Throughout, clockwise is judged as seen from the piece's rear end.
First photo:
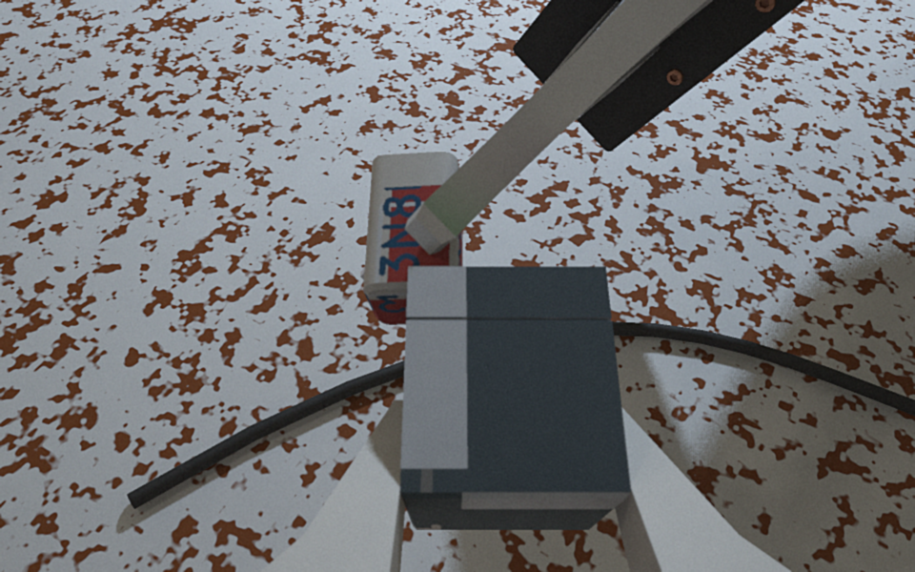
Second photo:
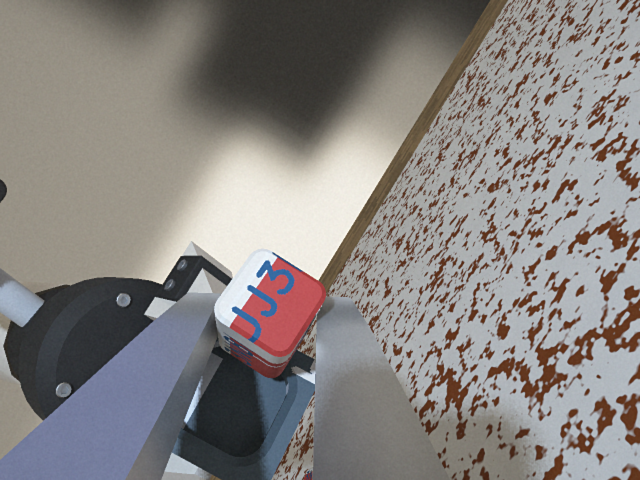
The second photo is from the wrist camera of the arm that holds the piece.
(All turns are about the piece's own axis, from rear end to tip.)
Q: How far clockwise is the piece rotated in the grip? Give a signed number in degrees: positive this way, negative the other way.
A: 30
